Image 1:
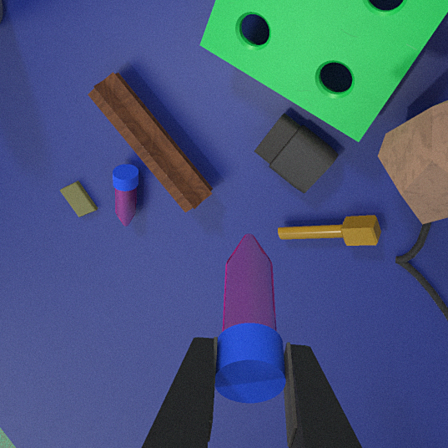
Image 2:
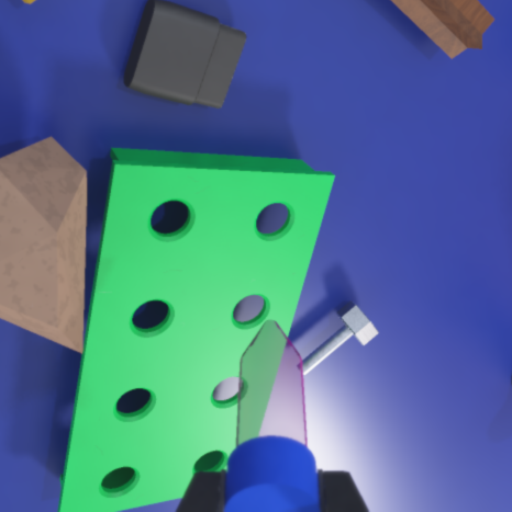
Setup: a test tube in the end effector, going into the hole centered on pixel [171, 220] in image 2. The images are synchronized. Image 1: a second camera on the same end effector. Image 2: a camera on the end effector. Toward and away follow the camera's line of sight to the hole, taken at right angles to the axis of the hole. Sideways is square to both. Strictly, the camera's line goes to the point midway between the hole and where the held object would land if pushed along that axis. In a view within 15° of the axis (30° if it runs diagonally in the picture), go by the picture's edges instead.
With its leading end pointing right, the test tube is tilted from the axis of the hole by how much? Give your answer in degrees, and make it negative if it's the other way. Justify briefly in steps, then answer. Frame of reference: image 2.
Leading end at [270, 325]
30 mm back along its center line: [271, 438]
If it were straight, that would be at [339, 421]
The difference has a component of 65.5 px left
At about 5.51 px/mm, that's 65.5 / 5.51 = 11.9 mm
Its rear end leans asin(11.9 / 30) = 23° that way, so its leading end points right
Final answer: 23

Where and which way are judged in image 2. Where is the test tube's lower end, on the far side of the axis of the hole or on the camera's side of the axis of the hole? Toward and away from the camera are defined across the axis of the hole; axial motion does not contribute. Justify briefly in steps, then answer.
Image 2: leading end at [270, 325], hole at [171, 220]
Image 1: leading end at [248, 237], hole at [334, 79]
Let g be the gap along the axis, d the offset away from image 2's camera, and s the offset to the right in image 2
s ≈ 6.2 mm
In image 2 it looks 31.6 mm out along the axis: 0.56 g + 0.83 d - 0.02 s = 31.6
In image 1 it looks 52.0 mm out along the axis: 0.45 g - 0.62 d + 0.65 s = 52.0
Solving: g = 82.5 mm, d = -17.5 mm
Final answer: Camera's side
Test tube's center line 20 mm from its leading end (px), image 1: [249, 291]
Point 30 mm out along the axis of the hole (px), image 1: [311, 109]
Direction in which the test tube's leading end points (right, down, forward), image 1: [0.00, -0.50, 0.87]
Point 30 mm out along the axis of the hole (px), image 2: [201, 266]
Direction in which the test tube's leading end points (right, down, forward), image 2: [0.00, -0.50, 0.87]
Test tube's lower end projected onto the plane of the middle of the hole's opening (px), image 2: [163, 173]
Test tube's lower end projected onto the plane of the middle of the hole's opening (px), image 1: [328, 118]
